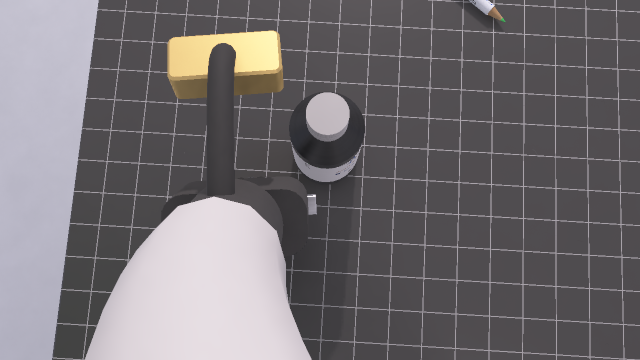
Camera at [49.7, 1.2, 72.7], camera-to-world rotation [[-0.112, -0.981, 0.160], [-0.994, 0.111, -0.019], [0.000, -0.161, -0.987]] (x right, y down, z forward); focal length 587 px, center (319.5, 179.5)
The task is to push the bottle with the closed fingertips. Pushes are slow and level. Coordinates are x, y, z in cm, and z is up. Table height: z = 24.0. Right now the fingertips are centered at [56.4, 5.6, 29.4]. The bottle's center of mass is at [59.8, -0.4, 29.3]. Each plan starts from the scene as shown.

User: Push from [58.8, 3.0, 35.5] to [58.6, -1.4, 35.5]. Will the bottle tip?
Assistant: Yes

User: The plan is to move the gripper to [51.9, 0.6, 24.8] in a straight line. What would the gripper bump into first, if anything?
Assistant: The bottle

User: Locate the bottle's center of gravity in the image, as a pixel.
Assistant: [326, 139]

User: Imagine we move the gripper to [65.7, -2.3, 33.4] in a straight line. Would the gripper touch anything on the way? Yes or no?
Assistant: Yes
